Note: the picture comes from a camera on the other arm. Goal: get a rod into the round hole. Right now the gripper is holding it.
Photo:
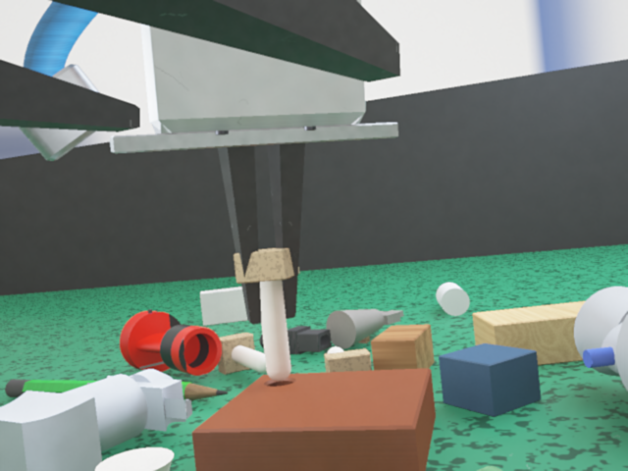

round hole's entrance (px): x=280, y=381
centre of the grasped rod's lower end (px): x=280, y=380
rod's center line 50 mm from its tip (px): x=266, y=257
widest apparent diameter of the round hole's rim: 27 px
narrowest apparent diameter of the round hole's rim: 7 px
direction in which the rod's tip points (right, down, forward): [0.10, 0.99, 0.02]
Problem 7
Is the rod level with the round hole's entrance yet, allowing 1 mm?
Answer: yes
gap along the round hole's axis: 0 mm
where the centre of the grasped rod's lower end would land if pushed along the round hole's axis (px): x=280, y=381
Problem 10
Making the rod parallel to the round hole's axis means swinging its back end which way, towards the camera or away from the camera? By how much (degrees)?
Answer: 0.0°
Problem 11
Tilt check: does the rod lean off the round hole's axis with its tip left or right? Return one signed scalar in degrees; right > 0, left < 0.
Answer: 0.0
